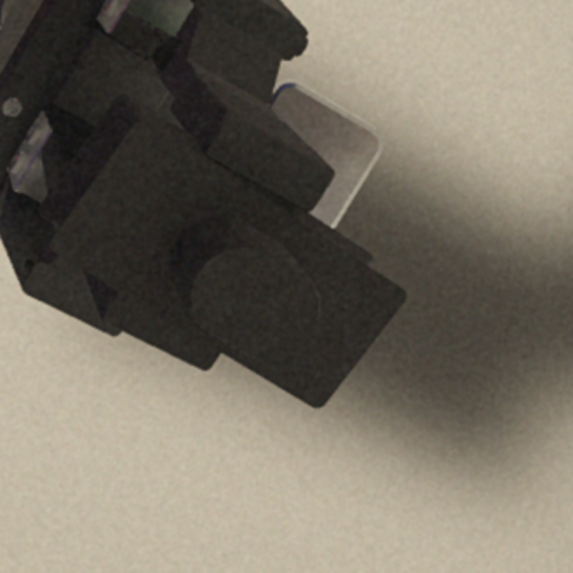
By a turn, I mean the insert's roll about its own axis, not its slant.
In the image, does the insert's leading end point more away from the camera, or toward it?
Toward
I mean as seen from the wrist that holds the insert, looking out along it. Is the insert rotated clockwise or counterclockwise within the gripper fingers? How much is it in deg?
4.3° counterclockwise
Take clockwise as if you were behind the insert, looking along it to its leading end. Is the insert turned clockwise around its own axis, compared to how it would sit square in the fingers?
No
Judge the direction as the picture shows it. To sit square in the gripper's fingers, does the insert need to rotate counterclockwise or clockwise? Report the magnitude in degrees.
4.3° counterclockwise
